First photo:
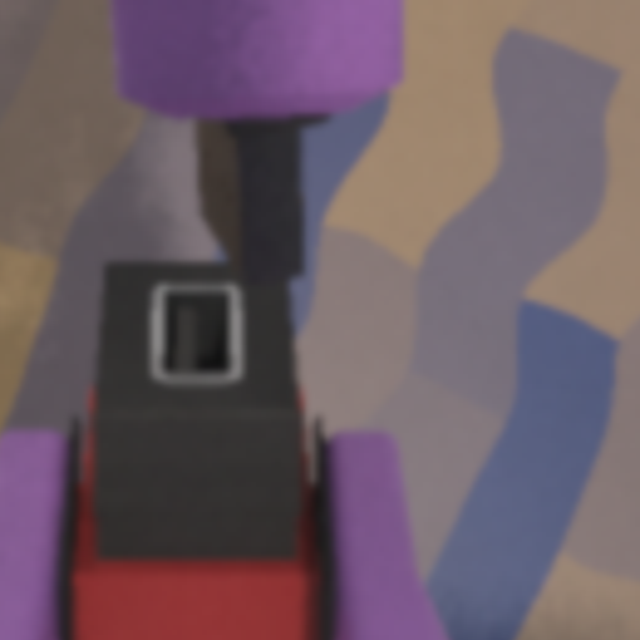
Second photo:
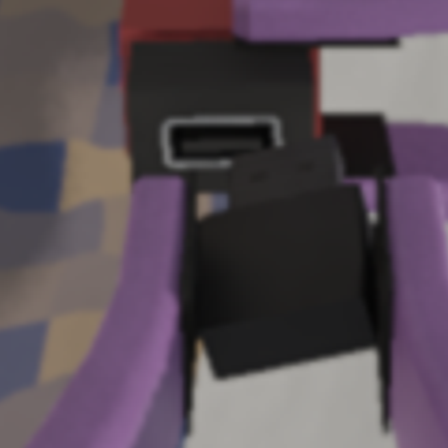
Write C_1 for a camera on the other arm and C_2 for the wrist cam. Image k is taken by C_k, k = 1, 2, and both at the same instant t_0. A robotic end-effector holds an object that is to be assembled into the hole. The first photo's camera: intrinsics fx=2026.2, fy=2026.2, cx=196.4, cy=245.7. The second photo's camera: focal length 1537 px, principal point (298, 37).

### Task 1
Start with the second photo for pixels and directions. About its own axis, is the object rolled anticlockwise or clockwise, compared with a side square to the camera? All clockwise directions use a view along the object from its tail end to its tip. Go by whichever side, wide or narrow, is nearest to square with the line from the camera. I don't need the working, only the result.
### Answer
Anticlockwise
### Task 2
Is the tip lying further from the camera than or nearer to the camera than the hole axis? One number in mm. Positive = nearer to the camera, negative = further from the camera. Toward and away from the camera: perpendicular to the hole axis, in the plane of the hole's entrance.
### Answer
3.6
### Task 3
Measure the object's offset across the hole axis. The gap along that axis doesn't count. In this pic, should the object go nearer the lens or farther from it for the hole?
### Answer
Farther
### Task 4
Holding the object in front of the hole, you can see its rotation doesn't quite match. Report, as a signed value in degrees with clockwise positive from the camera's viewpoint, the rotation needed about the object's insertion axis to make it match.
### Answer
+15 degrees
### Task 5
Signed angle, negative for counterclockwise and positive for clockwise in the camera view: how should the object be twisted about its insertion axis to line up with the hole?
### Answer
15°
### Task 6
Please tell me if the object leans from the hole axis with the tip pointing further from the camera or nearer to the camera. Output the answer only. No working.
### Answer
Nearer
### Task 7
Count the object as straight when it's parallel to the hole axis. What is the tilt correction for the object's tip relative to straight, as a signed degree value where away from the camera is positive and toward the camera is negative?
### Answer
+3°
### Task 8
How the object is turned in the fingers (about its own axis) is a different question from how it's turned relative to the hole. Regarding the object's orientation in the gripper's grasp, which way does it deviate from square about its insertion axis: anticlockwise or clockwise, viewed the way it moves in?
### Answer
Anticlockwise
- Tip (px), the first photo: (251, 246)
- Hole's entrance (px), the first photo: (196, 331)
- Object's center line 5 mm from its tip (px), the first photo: (248, 181)
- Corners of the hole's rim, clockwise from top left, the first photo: (163, 289), (230, 289), (233, 376), (160, 376)
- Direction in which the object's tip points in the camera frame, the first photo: [0.05, 0.89, 0.44]
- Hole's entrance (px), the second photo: (222, 142)
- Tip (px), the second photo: (286, 160)
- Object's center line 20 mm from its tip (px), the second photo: (287, 268)
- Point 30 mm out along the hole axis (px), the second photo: (222, 285)
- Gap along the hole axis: 11.3 mm
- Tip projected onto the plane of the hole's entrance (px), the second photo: (283, 112)
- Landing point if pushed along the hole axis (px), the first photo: (249, 383)
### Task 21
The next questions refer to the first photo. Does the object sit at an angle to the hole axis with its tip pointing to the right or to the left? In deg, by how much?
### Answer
3° right
